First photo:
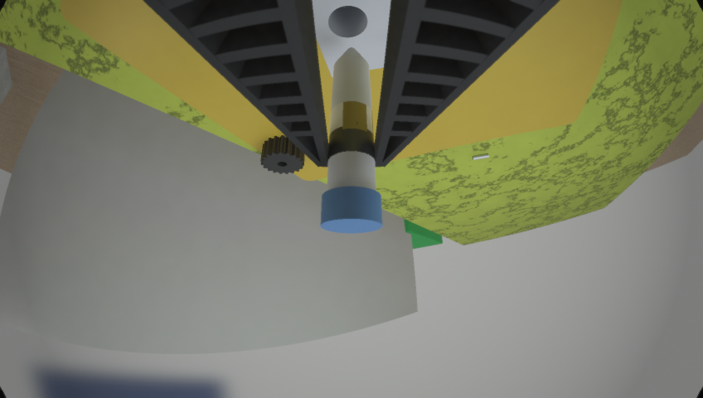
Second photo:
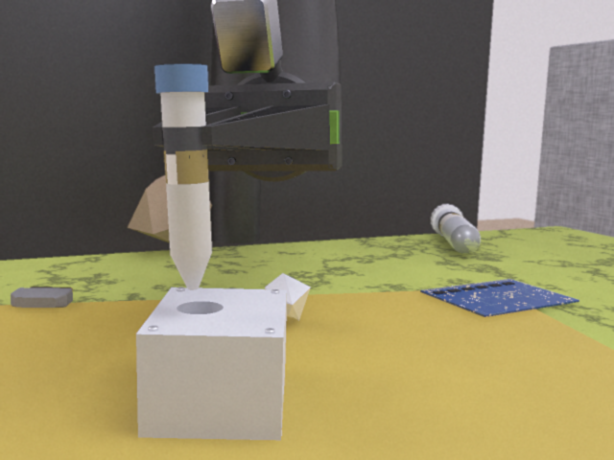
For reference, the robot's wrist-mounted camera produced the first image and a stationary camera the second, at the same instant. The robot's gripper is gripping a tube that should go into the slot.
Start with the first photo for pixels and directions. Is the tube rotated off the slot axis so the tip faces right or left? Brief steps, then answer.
Tip at (351, 50)
50 mm back along its center line: (351, 122)
If it were straight, that would be at (357, 121)
The difference has a component of 5.7 px left
At about 2.48 px/mm, that's 5.7 / 2.48 = 2.3 mm
Its rear end leans asin(2.3 / 50) = 3° that way, so its tip points right
=> right
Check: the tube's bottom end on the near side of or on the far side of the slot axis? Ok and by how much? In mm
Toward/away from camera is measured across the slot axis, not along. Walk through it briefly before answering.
The first photo: tip at (351, 50), slot at (347, 22)
The second photo: tip at (193, 288), slot at (200, 307)
Let g be the gap along the axis, d the offset away from the first photo's camera, and s the offset to the right in the first photo
s ≈ 0.6 mm
In the first photo it looks 15.9 mm out along the axis: 0.47 g + 0.88 d = 15.9
In the second photo it looks 8.0 mm out along the axis: 0.96 g - 0.27 d - 0.09 s = 8.0
Solving: g = 11.7 mm, d = 11.8 mm
=> 11.8 mm to the far side
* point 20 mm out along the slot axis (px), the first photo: (349, 40)
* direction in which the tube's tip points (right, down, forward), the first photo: [0.00, -0.94, 0.34]
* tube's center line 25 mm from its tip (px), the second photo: (190, 231)
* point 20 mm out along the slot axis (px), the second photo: (200, 264)
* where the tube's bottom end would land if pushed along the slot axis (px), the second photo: (193, 315)
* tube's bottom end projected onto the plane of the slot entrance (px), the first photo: (350, 39)
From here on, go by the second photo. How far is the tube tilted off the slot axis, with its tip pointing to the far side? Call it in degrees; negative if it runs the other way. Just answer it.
0
